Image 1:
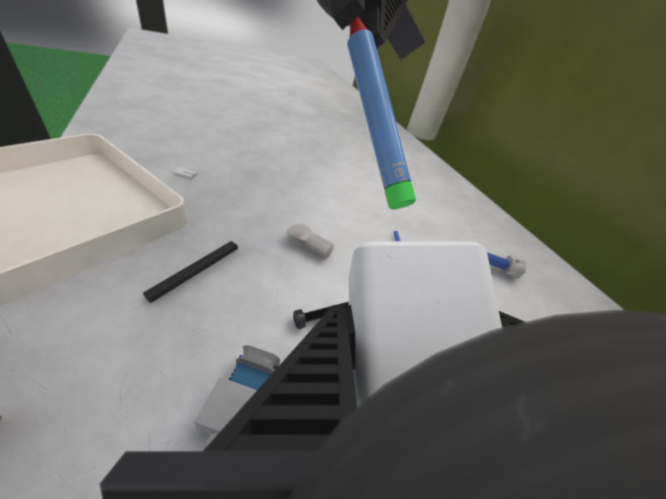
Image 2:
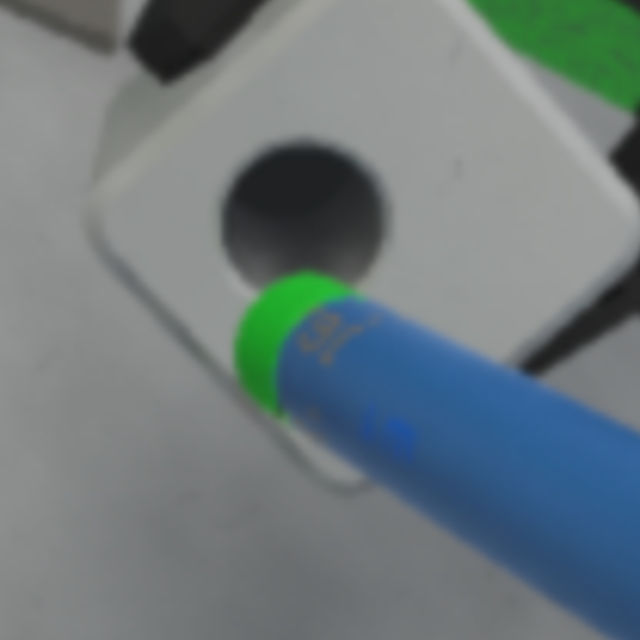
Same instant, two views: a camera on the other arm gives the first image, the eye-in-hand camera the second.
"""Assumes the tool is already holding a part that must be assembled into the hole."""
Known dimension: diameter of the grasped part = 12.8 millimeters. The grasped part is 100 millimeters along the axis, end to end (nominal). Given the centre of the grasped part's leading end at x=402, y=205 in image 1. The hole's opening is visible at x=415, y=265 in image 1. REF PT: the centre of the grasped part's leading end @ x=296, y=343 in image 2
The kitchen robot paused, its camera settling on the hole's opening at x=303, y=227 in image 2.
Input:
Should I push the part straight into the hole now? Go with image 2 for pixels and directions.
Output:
No. Swing the part's tail end 21° to the left, pivoting on its leading end. Move the part 2 mm to the right and 4 mm toward the top of the picture. Then slide it straight in.
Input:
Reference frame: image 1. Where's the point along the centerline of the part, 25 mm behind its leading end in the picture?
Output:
x=389, y=155
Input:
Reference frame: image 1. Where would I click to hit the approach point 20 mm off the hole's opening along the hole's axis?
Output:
x=410, y=221
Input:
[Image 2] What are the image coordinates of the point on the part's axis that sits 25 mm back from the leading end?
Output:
x=425, y=417
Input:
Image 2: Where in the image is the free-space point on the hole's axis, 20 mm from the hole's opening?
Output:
x=315, y=272
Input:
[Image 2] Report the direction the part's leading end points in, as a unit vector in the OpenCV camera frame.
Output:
[-0.43, -0.17, 0.89]
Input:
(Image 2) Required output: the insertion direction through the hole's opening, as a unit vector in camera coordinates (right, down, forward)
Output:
[-0.08, -0.19, 0.98]
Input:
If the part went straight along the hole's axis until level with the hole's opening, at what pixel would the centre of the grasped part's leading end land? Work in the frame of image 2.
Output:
x=281, y=265
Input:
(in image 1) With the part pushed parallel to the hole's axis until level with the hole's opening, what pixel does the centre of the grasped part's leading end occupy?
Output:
x=408, y=268
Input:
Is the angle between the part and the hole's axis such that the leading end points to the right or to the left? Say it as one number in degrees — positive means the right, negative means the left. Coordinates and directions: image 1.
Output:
8
